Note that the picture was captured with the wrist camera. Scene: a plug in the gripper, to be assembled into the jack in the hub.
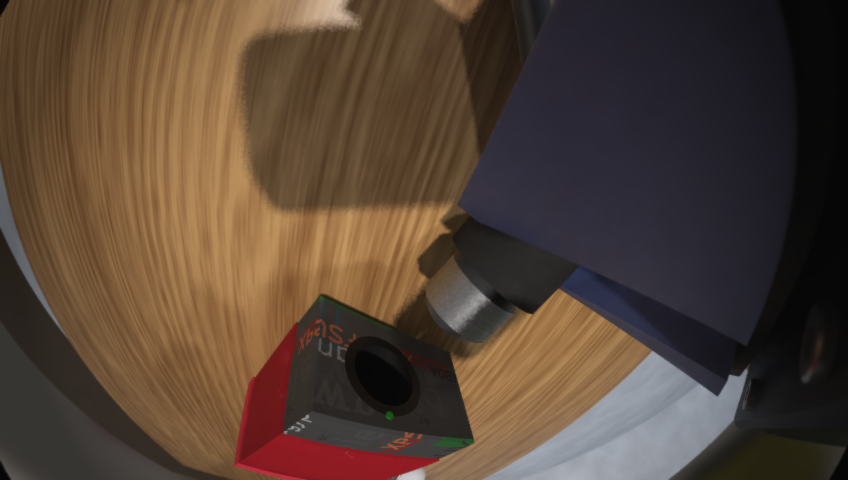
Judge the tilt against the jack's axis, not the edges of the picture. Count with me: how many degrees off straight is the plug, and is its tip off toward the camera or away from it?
3 degrees, toward the camera.

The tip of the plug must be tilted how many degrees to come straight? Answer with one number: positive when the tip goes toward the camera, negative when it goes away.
-3°

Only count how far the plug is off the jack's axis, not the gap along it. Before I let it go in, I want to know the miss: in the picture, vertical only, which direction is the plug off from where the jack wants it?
Up

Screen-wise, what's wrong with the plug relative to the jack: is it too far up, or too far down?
It's too far up on the screen.

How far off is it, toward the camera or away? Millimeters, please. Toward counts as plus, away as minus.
+0.7 mm

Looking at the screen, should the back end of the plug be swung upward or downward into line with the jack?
downward

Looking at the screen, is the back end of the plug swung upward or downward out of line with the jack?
upward

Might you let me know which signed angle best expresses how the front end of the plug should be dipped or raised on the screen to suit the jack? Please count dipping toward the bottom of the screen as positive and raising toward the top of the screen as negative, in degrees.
-4°
